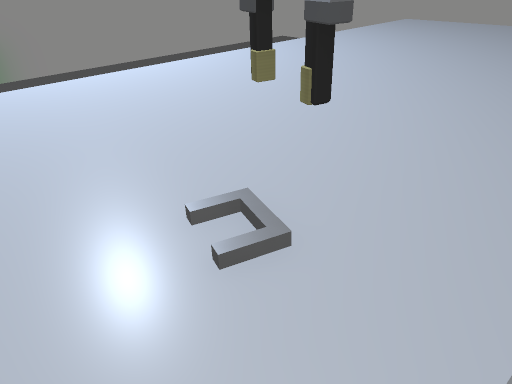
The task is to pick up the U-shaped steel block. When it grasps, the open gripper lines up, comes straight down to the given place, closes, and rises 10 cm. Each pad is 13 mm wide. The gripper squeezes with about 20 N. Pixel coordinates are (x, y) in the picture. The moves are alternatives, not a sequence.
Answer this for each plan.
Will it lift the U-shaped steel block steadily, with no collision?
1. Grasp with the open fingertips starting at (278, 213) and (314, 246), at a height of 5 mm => No
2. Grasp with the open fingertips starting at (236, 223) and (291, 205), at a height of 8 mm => Yes
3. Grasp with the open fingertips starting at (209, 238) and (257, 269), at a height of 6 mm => Yes
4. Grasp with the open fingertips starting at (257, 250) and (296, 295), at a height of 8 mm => No
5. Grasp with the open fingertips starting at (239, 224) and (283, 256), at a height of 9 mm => Yes
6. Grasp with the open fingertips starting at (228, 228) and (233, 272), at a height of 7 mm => Yes
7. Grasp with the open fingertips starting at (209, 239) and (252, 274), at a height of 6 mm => Yes
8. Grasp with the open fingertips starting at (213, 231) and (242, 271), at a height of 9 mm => Yes
